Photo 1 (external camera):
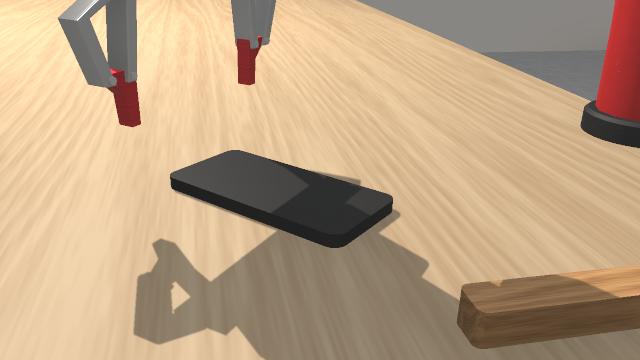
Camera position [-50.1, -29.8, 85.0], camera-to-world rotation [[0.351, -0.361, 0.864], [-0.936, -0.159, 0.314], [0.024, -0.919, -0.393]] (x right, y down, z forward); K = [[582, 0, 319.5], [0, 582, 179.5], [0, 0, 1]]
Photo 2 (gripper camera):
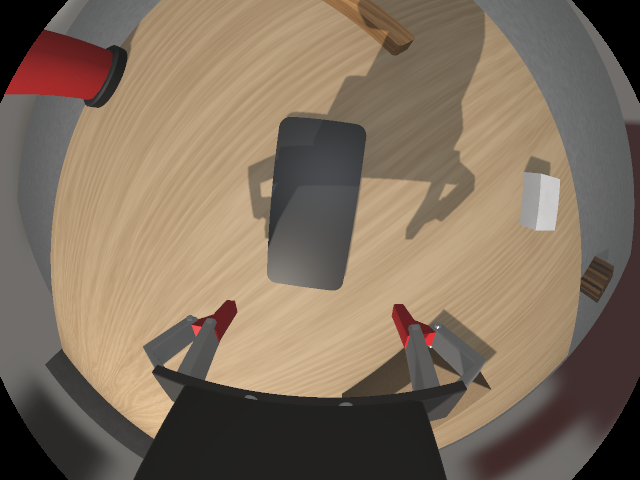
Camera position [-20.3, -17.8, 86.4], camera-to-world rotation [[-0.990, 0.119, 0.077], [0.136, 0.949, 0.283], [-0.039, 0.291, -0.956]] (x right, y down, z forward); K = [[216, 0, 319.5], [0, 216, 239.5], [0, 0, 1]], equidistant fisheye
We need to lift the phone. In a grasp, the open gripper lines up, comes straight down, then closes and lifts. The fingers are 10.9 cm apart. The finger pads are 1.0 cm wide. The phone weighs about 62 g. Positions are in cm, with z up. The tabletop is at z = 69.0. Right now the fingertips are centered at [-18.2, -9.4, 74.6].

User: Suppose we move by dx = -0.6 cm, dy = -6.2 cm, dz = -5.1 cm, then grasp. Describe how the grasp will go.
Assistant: It's held firmly, and lifts cleanly.

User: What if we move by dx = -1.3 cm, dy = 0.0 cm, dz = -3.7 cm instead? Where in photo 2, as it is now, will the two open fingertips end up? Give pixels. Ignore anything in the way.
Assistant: [266, 281] and [396, 282]
